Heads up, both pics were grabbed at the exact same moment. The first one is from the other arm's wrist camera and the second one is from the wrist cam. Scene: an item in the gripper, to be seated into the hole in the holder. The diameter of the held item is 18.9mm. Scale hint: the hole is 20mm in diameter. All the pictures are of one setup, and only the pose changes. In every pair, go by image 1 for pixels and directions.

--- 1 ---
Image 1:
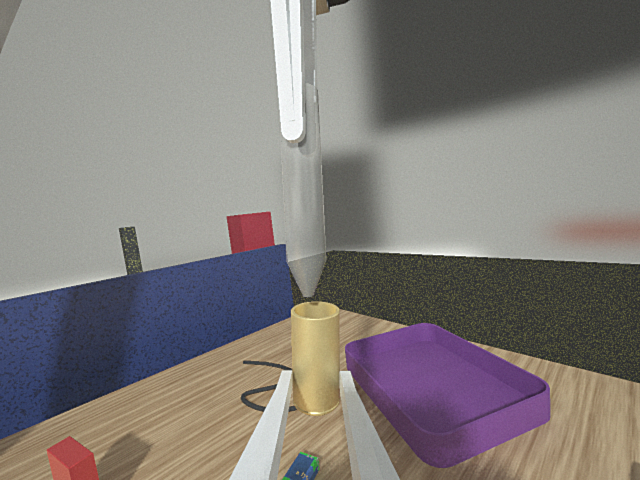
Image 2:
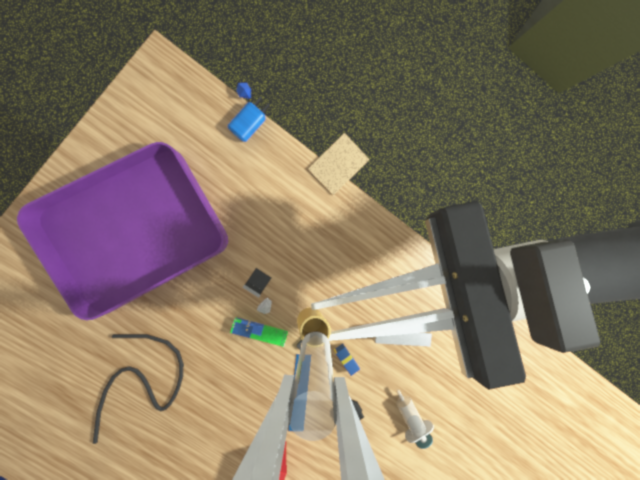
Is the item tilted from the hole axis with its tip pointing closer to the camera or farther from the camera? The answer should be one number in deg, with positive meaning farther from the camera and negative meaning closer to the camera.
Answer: -7
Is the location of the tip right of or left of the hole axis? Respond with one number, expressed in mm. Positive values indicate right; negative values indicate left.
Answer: -3.2
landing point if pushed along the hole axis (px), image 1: [308, 308]

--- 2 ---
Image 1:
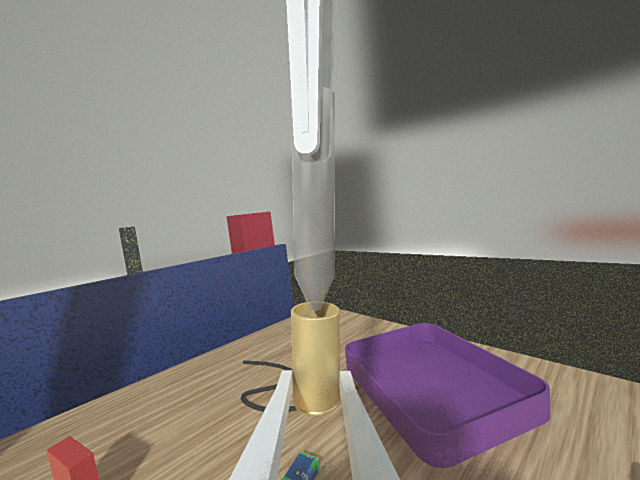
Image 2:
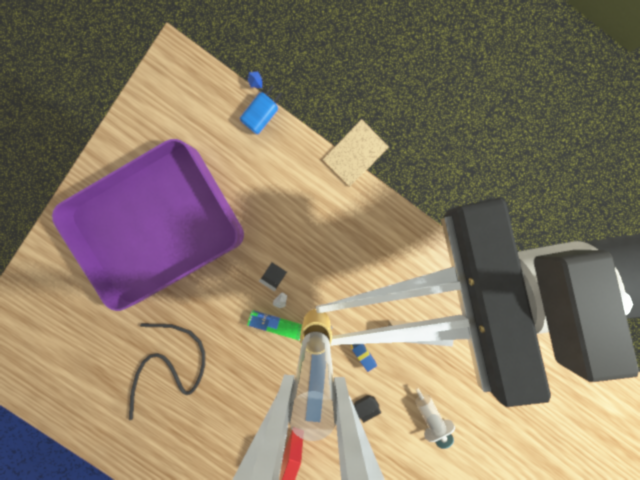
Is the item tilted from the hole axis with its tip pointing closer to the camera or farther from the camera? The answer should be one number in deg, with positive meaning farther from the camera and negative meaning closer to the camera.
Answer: 0
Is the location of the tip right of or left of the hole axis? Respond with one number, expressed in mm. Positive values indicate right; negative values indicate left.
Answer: 0.0
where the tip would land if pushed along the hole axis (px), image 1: [315, 309]

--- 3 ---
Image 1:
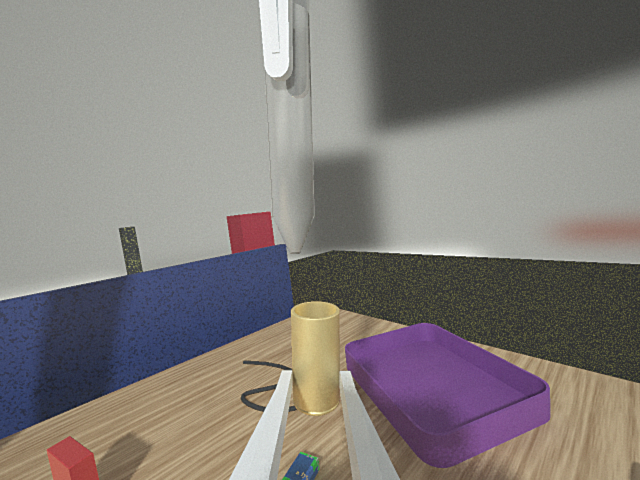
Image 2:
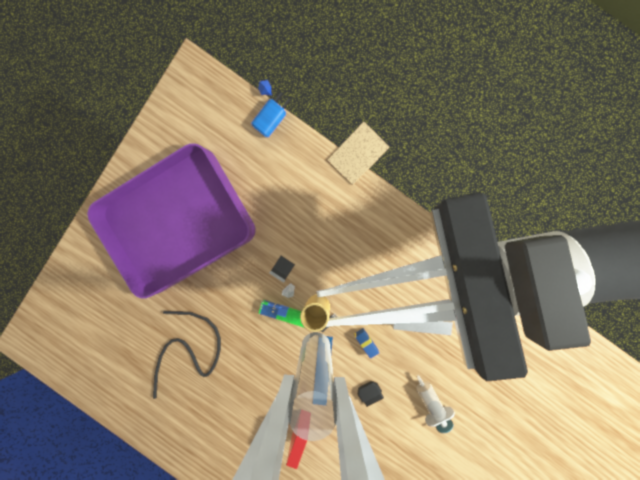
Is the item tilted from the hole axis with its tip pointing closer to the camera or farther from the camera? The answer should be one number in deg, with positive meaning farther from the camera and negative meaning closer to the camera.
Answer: +3
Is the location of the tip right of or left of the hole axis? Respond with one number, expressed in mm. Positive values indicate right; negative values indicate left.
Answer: -9.0
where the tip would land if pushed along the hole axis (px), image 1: [296, 310]

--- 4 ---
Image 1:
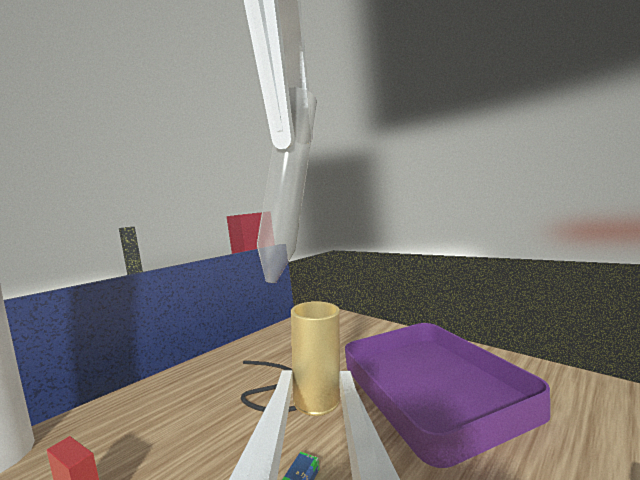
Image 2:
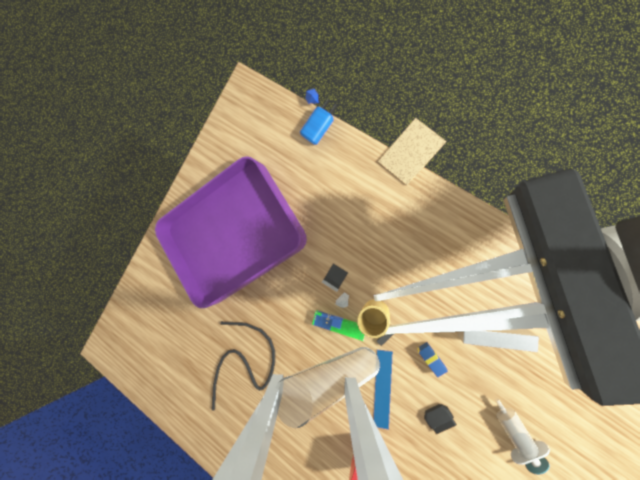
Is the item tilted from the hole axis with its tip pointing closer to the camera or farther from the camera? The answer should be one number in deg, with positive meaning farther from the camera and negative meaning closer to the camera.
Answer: -14
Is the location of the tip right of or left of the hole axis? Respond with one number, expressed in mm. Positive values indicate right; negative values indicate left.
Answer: -20.9
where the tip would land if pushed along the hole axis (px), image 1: [271, 307]
